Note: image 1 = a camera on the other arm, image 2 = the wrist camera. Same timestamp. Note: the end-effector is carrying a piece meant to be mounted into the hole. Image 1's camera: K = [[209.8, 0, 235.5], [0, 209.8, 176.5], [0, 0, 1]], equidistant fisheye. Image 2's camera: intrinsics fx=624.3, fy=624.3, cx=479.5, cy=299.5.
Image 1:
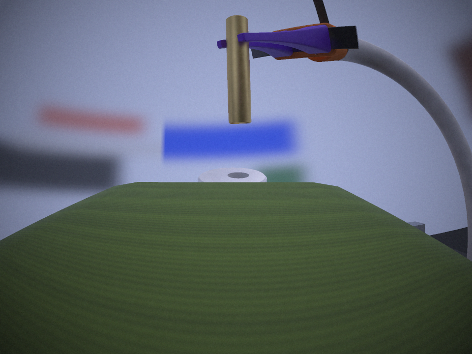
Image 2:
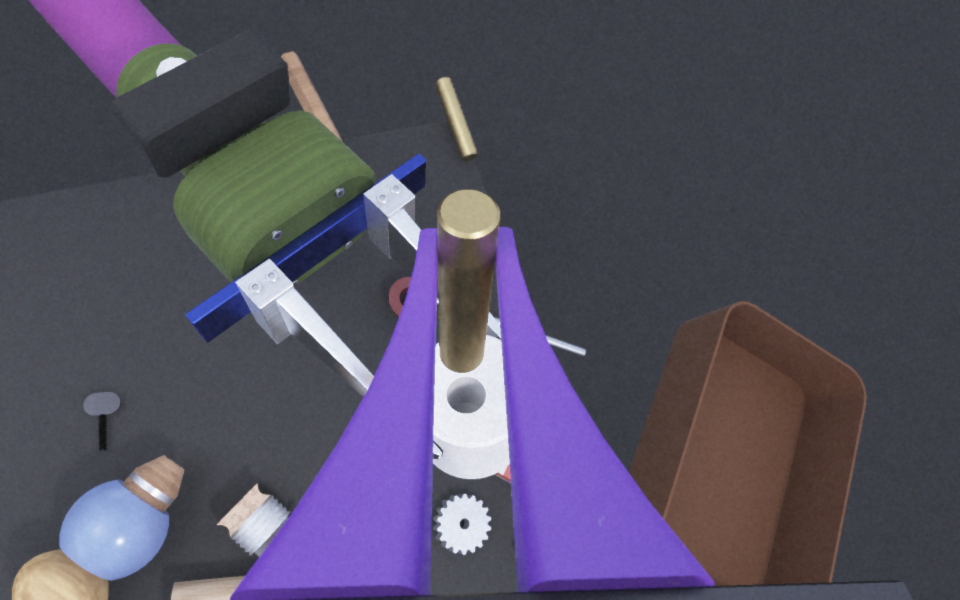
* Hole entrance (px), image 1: (238,175)
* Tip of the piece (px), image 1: (240,123)
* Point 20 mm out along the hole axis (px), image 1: (238,148)
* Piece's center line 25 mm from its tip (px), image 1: (239,87)
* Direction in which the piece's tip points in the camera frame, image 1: [0.03, 0.96, 0.27]
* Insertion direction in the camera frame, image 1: [0.00, 0.96, 0.29]
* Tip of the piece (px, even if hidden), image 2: (461,353)
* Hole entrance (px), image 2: (466,394)
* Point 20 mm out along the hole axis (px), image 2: (466,374)
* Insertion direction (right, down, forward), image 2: [-0.02, 0.52, 0.86]
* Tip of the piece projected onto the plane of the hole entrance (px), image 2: (462,394)
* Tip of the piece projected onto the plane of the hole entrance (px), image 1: (239,175)
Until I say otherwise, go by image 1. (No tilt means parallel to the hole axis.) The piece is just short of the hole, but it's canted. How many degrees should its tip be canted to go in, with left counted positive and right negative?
+2°
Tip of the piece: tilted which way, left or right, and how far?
2° to the right
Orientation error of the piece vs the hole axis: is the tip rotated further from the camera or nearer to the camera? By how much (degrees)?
Nearer, 1°
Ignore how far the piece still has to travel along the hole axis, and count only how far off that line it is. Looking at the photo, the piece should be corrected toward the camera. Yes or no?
No
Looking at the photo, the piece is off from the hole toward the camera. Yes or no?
Yes
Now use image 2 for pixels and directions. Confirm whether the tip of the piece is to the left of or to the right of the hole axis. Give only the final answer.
Left
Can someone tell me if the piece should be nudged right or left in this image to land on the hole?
It should be nudged right.
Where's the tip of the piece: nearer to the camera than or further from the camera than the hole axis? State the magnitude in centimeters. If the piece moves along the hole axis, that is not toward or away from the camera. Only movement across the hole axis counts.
0.0 cm
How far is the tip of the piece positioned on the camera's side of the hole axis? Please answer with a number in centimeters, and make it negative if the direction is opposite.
0.0
